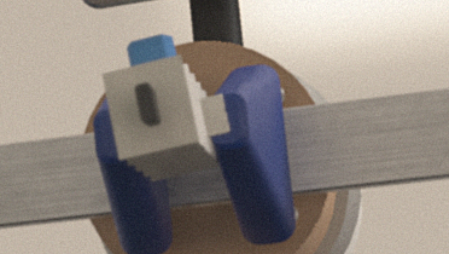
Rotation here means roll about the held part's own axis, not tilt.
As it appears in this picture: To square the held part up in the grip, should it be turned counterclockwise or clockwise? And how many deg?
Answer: 6 degrees clockwise
